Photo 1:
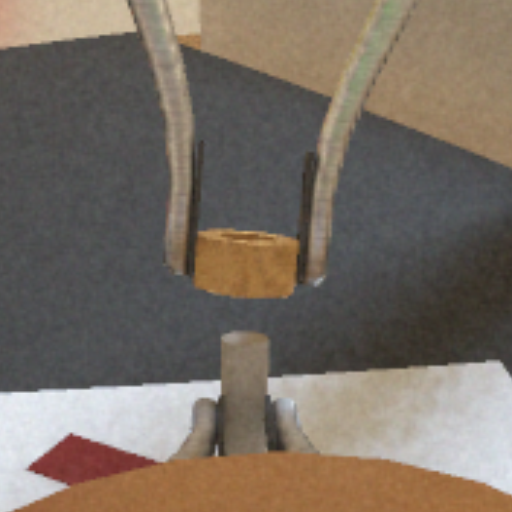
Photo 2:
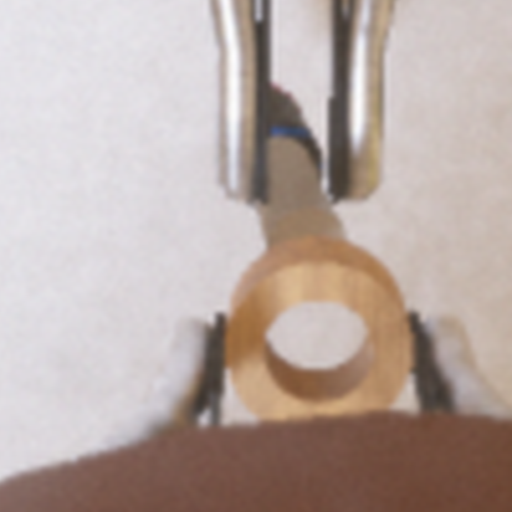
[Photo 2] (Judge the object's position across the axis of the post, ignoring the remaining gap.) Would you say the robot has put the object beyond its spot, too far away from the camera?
Yes
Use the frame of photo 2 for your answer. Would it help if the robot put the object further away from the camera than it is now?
No
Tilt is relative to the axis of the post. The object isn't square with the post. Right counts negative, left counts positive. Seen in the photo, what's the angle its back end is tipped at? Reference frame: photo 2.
5°
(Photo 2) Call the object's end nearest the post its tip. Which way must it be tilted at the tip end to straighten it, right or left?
left
